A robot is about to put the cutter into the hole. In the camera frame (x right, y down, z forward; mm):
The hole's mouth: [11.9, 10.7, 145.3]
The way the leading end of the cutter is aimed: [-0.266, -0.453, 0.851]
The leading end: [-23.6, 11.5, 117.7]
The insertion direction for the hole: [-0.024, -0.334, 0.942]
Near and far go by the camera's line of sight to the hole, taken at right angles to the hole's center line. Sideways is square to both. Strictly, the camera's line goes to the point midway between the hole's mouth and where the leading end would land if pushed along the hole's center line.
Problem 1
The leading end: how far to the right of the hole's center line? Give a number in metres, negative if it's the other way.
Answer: -0.0366
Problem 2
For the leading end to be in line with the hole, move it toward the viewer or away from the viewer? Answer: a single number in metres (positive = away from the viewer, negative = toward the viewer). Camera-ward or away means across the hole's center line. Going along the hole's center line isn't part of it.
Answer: 0.0065
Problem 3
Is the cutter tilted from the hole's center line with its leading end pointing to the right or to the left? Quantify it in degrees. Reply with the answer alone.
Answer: Left, 14.5°
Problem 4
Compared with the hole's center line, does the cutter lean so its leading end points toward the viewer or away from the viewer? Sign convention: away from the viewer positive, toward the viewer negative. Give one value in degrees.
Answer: -7.6
